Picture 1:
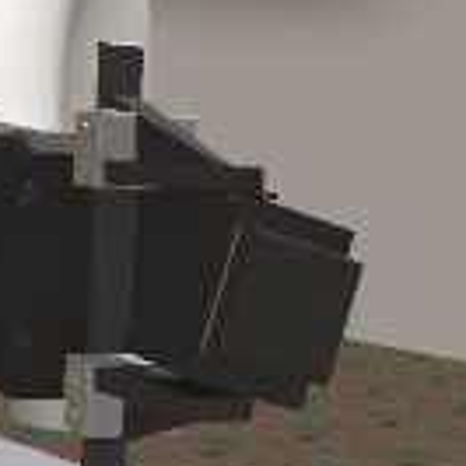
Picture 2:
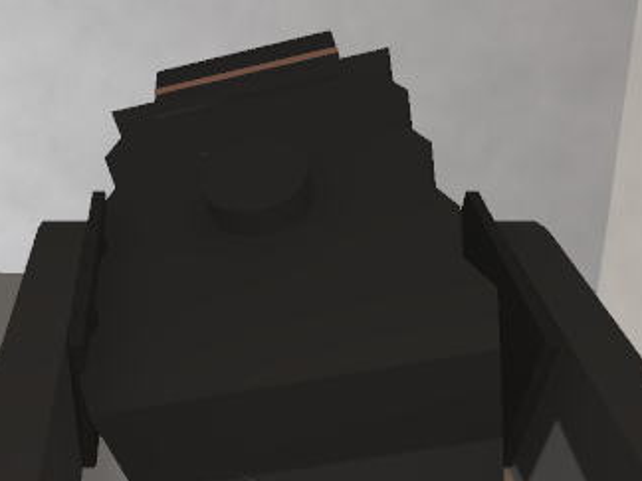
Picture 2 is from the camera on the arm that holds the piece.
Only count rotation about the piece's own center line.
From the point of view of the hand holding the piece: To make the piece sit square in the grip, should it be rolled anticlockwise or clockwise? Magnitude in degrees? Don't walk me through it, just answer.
Clockwise, 15.4 deg
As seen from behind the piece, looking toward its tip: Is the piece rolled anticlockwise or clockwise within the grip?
Anticlockwise
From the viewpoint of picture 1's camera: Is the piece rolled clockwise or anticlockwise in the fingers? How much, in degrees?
Clockwise, 15.4 deg
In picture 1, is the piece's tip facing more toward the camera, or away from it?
Toward
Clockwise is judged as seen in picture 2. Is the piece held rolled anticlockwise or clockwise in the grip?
Anticlockwise
